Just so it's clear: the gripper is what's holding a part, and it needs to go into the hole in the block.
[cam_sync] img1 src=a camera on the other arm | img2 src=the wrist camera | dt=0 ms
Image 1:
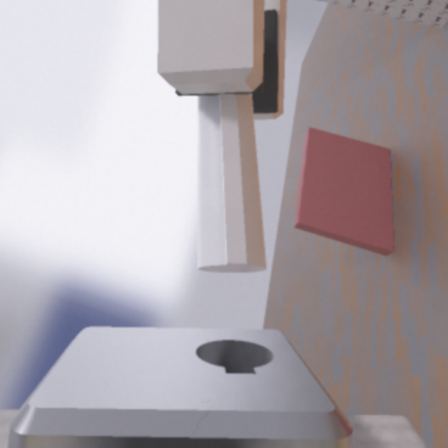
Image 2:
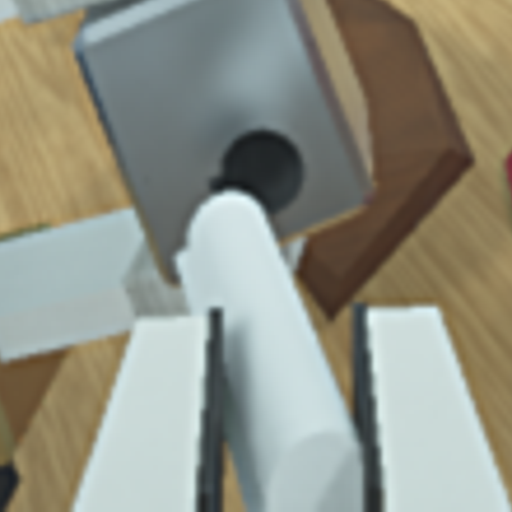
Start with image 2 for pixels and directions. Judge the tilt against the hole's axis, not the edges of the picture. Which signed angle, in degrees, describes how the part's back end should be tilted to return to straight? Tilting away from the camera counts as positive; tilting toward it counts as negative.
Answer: +6°

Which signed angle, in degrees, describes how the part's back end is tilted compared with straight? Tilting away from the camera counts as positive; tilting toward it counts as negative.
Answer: -6°

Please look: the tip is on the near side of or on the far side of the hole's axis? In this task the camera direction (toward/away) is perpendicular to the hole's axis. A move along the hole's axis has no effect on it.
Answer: Far side

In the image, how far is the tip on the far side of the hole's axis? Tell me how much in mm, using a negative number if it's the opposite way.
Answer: 1.3

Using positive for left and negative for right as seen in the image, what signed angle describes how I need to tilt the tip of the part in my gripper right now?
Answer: -13°

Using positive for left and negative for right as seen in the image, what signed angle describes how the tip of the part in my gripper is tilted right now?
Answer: 13°
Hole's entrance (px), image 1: (234, 352)
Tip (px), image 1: (232, 269)
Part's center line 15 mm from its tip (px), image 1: (227, 166)
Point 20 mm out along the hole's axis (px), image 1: (230, 205)
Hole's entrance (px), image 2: (262, 172)
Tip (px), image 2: (227, 237)
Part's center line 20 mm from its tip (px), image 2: (262, 333)
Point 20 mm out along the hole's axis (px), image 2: (257, 273)
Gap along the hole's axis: 11.5 mm
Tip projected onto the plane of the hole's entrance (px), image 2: (232, 181)
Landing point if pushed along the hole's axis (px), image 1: (234, 364)
